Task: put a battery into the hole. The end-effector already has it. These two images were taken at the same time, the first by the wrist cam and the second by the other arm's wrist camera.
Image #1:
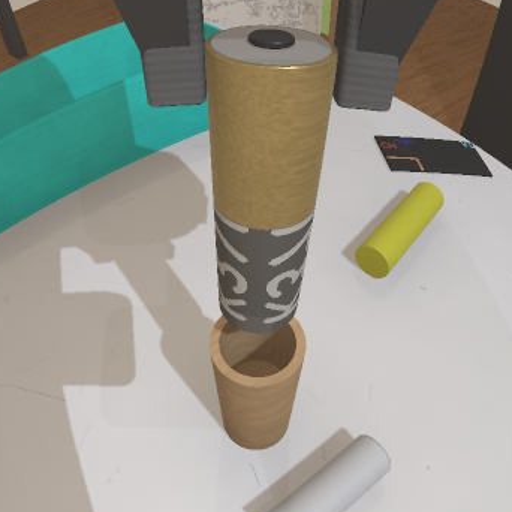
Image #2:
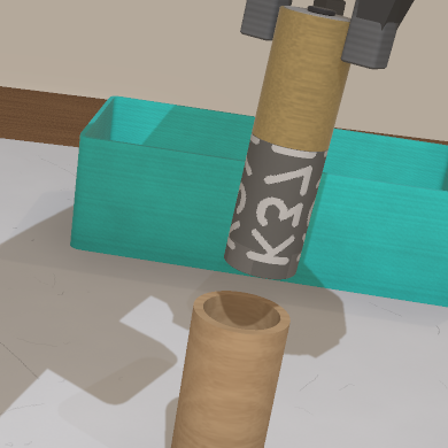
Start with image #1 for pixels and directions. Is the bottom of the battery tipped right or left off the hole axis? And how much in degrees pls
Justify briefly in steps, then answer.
Bottom at [258, 301]
50 mm back along its center line: [267, 141]
If it were straight, that would be at [258, 147]
The difference has a component of 9.2 px right
At about 5.52 px/mm, that's 9.2 / 5.52 = 1.7 mm
Its rear end leans asin(1.7 / 50) = 2° that way, so its bottom points left
So: Left, 2°
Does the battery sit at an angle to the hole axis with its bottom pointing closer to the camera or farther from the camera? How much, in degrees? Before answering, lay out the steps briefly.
Bottom at [258, 301]
50 mm back along its center line: [267, 141]
If it were straight, that would be at [258, 147]
The difference has a component of 6.3 px farther from the camera
At about 3.06 px/mm, that's 6.3 / 3.06 = 2.1 mm
Its rear end leans asin(2.1 / 50) = 2° that way, so its bottom points closer to the camera
So: Closer, 2°
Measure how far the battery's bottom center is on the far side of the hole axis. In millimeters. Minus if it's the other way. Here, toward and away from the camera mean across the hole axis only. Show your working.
Image #1: bottom at [258, 301], hole at [257, 342]
Image #2: bottom at [259, 264], hole at [241, 311]
Let g be the gap along the axis, d the offset away from image #1's camera, and s the offset to the right in image #1
s ≈ 0.0 mm
In image #1 it looks 10.9 mm out along the axis: 0.49 g + 0.87 d = 10.9
In image #2 it looks 14.1 mm out along the axis: 0.91 g + 0.35 d - 0.22 s = 14.1
Solving: g = 13.6 mm, d = 4.9 mm
So: 4.9
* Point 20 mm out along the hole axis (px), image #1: [258, 303]
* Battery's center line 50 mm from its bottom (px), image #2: [301, 91]
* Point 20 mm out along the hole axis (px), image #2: [253, 247]
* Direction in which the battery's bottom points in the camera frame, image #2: [-0.18, 0.91, 0.38]
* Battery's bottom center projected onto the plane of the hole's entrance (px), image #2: [251, 307]
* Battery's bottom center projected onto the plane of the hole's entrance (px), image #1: [257, 327]
